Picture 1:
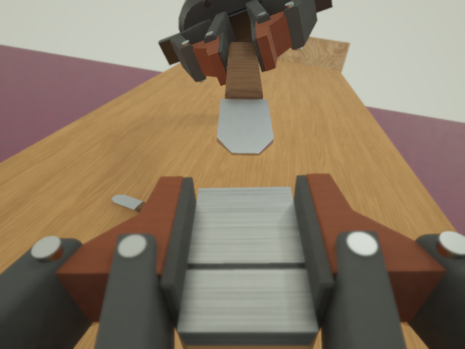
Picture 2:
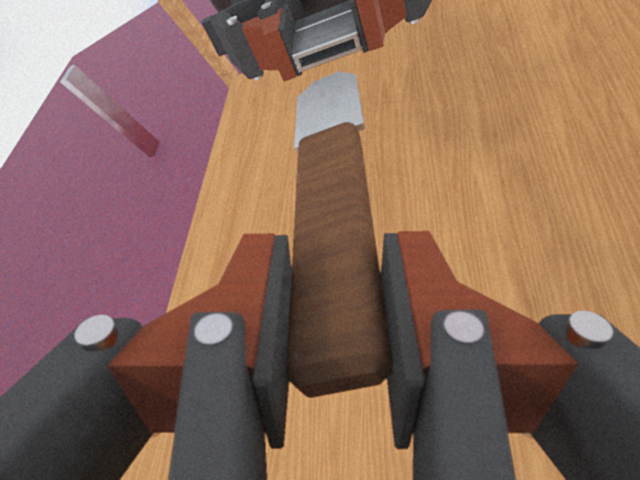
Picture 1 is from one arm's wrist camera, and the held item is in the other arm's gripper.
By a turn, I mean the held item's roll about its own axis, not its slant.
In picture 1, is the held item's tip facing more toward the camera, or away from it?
toward

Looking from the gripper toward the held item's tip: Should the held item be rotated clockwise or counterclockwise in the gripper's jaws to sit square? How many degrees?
clockwise, 20°
